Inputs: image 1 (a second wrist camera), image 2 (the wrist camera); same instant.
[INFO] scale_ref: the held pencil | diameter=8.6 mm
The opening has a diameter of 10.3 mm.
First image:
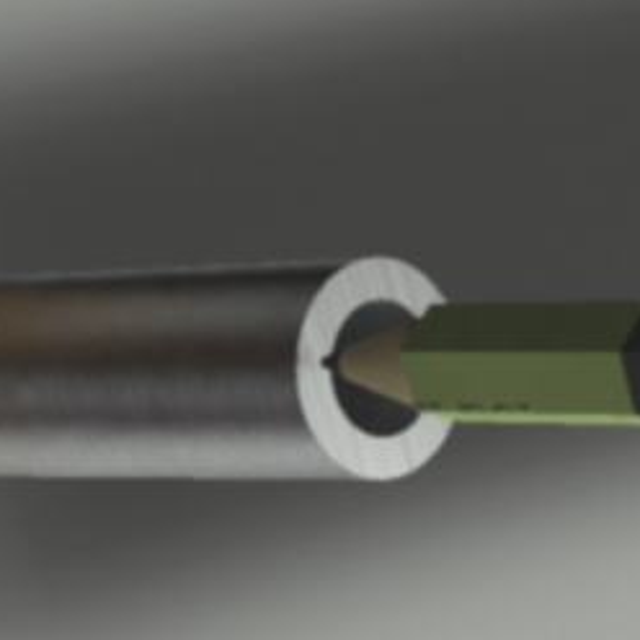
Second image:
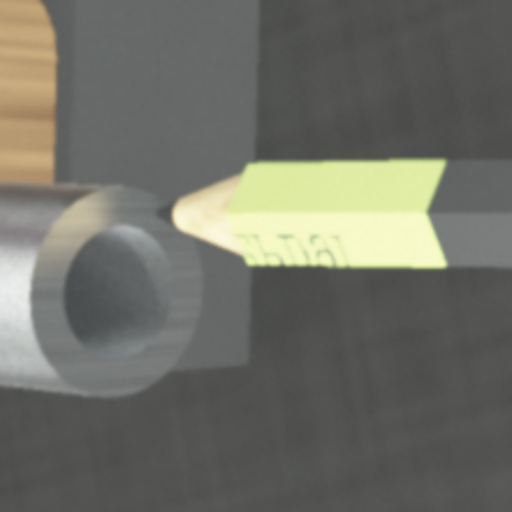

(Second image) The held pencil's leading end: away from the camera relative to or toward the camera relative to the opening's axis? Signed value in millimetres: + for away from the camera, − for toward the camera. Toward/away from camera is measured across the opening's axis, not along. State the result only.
2.3
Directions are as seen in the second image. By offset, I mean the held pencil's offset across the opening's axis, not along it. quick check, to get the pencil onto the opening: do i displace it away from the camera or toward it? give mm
toward the camera, 2.3 mm
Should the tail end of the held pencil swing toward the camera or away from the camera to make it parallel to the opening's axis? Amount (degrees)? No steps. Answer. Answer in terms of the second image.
0°
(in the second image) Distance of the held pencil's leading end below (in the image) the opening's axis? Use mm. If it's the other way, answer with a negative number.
-6.3
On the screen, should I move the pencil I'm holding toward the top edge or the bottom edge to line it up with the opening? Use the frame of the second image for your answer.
bottom
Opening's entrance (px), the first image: (383, 368)
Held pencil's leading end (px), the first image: (324, 362)
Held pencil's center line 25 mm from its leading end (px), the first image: (593, 363)
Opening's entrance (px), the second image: (120, 292)
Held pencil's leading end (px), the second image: (160, 214)
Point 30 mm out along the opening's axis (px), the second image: (416, 317)
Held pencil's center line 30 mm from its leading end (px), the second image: (456, 213)
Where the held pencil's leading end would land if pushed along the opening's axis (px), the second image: (150, 213)
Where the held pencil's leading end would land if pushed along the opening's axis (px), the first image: (313, 362)
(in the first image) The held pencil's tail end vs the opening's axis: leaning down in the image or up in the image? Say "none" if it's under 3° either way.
none
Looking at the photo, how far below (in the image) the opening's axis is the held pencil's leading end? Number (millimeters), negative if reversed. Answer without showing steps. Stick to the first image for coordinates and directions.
-0.5
